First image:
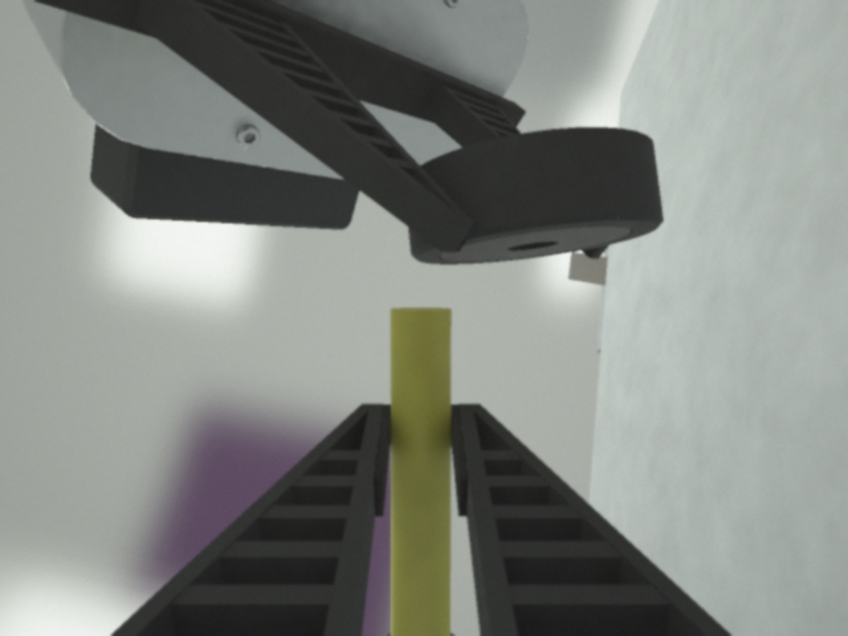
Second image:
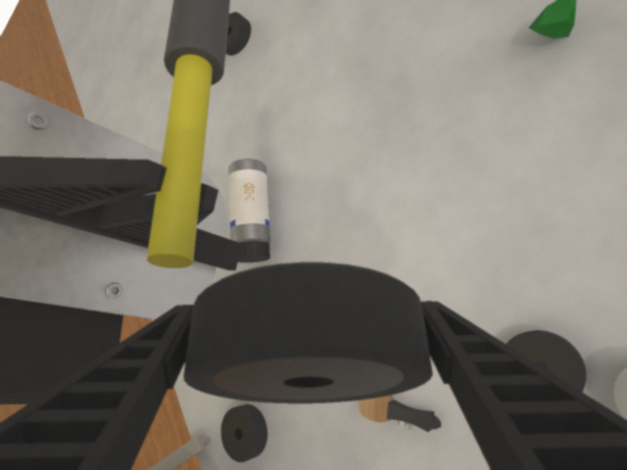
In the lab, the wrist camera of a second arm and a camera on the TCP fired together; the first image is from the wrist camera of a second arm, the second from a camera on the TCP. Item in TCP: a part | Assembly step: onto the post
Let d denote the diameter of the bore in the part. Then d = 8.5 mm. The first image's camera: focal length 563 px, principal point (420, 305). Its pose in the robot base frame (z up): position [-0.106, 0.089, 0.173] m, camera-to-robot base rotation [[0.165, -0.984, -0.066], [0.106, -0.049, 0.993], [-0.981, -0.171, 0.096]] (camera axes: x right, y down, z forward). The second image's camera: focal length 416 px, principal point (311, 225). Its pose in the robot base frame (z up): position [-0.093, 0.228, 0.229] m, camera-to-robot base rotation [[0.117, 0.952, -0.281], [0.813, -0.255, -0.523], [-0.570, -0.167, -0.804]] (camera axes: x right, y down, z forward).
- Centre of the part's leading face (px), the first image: (532, 246)
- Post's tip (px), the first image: (420, 308)
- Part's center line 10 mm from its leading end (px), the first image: (525, 186)
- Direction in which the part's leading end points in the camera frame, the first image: [0.11, 0.99, -0.04]
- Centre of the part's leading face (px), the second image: (307, 311)
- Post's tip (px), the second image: (170, 261)
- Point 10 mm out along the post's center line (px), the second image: (163, 315)
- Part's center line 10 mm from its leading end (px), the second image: (308, 367)
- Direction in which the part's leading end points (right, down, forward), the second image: [-0.02, -0.84, 0.54]
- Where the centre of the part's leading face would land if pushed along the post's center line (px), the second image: (306, 262)
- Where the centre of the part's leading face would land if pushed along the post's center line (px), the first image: (532, 302)
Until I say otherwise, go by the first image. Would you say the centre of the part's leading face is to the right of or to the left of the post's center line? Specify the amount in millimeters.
16.4 mm right
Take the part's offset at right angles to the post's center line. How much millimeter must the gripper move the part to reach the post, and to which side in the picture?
16.4 mm to the left
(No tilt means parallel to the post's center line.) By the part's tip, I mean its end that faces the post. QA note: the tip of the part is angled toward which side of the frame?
Right
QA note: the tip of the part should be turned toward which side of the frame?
Left
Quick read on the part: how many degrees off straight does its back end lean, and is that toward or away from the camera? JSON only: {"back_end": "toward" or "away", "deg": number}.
{"back_end": "away", "deg": 5}
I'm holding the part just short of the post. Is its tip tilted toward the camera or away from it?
Toward the camera.
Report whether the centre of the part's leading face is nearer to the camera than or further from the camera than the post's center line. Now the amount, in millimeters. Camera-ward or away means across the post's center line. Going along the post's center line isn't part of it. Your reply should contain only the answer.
19.6 mm further
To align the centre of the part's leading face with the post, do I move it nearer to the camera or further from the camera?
Nearer
